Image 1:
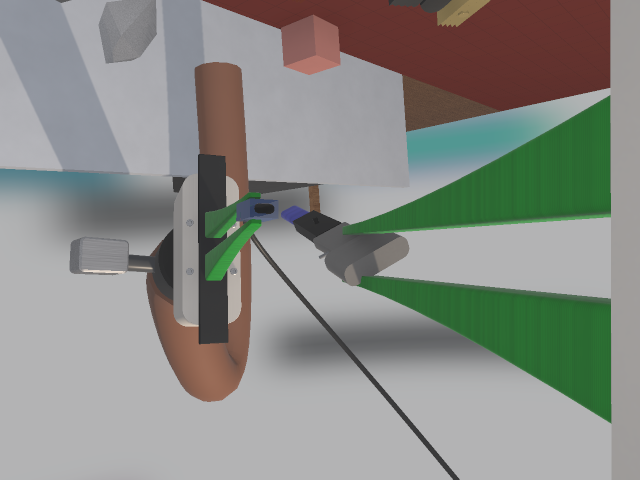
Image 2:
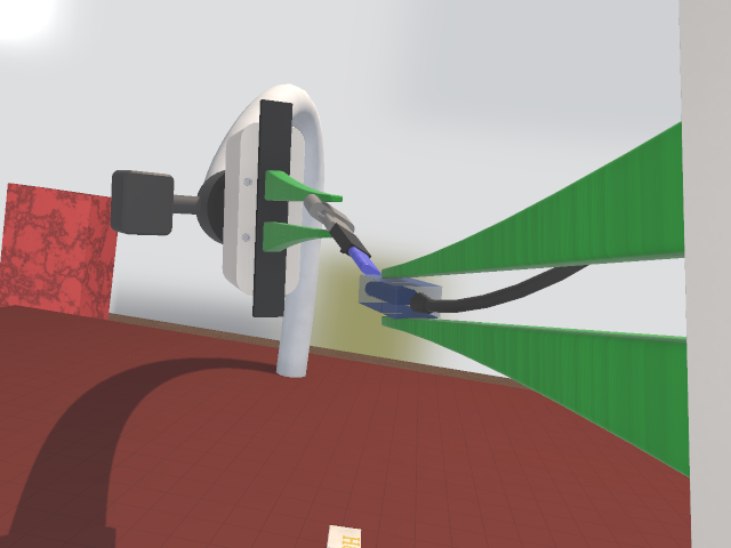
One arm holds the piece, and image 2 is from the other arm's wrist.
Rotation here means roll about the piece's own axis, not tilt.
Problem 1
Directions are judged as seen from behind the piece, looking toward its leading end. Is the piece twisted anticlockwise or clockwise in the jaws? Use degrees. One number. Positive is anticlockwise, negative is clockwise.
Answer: 30
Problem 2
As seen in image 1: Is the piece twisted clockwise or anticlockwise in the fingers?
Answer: Anticlockwise
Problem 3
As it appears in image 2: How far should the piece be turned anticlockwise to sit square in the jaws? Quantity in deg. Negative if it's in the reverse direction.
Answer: 30
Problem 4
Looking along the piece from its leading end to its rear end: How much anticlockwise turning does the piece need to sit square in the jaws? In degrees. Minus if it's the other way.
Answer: 30
